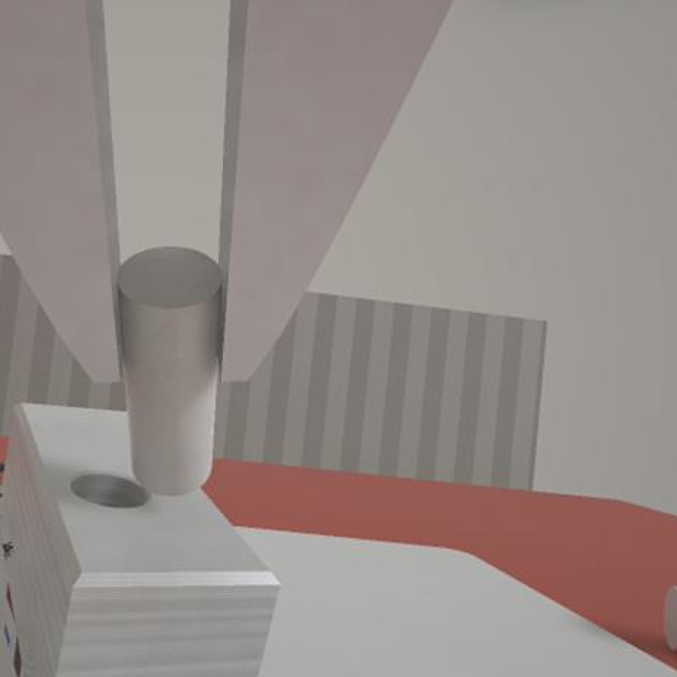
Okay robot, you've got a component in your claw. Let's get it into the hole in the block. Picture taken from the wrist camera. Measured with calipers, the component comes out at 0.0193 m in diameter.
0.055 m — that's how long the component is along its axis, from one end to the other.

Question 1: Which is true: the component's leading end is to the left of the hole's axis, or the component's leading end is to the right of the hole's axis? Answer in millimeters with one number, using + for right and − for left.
13
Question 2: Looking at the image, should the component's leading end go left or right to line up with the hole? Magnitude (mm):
left, 13 mm
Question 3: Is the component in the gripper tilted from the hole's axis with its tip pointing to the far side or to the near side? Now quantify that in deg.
far side, 32.4°
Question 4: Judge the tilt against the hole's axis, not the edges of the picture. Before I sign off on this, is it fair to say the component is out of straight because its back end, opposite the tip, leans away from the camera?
No
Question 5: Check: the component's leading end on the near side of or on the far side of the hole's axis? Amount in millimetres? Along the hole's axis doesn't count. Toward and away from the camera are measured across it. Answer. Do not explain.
near side, 4 mm
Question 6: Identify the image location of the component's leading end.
(171, 462)
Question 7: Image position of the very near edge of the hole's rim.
(105, 505)
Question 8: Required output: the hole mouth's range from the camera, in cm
16.4 cm
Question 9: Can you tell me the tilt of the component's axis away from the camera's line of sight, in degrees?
37.4°
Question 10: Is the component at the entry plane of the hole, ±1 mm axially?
no
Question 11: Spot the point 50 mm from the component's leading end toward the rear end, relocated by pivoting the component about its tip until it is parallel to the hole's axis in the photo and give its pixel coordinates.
(213, 256)
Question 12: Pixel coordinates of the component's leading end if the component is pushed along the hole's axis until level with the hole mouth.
(162, 505)
